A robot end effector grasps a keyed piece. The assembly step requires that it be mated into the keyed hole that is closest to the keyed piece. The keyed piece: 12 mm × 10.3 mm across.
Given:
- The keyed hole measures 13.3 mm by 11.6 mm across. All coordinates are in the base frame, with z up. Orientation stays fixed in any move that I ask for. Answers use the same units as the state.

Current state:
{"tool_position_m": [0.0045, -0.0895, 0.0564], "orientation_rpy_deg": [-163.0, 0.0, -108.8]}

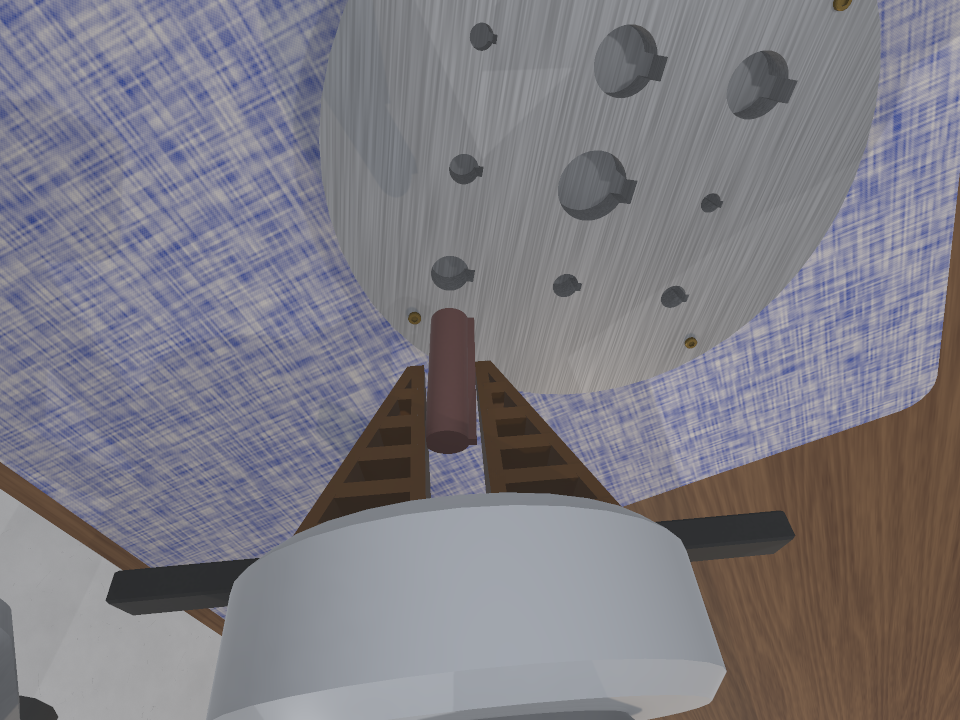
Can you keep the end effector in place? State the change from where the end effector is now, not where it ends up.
[0.0000, 0.0000, 0.0000]
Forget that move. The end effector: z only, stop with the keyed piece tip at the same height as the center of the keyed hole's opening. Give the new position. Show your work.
Now at [0.0045, -0.0895, 0.0564]
Move by [0.0000, 0.0000, -0.0215]
x: 0.0045 + 0.0000 = 0.0045
y: -0.0895 + 0.0000 = -0.0895
z: 0.0564 - 0.0215 = 0.0349
So: [0.0045, -0.0895, 0.0349]
